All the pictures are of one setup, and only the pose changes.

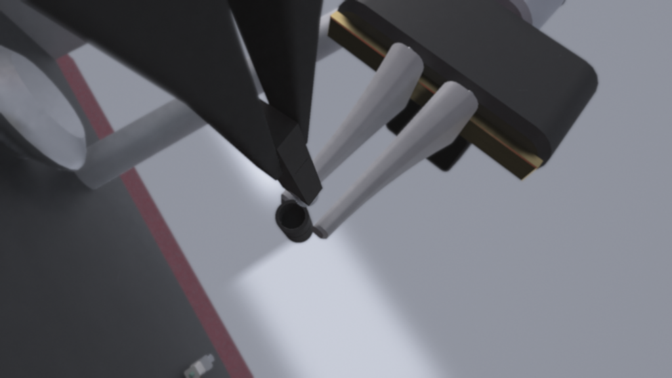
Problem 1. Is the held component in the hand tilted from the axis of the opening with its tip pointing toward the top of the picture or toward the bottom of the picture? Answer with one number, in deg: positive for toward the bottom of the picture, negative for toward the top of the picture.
2

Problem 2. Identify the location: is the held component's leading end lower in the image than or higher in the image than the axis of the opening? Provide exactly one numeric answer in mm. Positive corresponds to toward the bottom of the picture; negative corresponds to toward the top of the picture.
-4.3
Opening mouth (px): [291, 216]
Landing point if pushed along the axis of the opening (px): [309, 203]

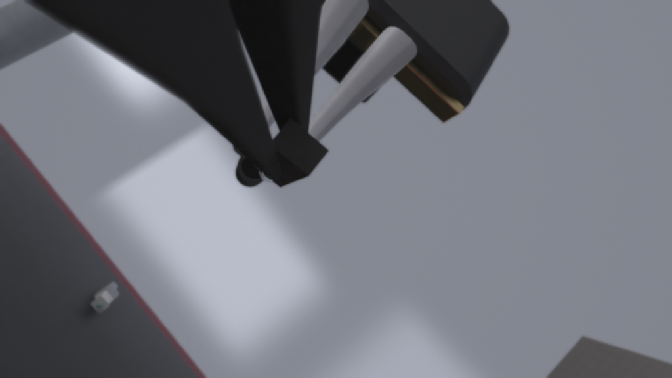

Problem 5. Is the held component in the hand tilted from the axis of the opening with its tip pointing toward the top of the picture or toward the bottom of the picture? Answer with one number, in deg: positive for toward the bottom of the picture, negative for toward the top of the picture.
0

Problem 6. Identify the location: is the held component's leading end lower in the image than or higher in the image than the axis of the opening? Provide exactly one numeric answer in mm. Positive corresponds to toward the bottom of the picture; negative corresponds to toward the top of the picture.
2.6
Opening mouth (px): [254, 166]
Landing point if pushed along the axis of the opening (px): [267, 174]
